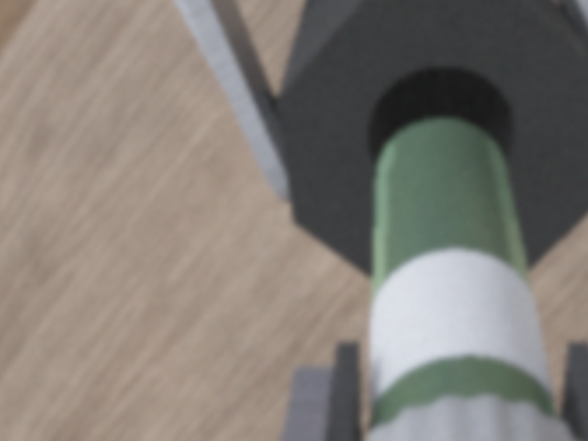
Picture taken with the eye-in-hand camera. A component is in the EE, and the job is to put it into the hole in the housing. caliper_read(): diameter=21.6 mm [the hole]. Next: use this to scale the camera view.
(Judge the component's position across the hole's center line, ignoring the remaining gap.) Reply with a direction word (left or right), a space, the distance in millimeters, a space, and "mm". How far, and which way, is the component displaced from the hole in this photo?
left 0.9 mm

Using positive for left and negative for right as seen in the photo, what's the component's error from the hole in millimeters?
+0.9 mm

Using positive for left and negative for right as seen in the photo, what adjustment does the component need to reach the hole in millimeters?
-0.9 mm

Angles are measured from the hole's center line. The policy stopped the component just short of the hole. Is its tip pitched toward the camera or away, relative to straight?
Its tip is pitched toward the camera.

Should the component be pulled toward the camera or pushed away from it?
pulled
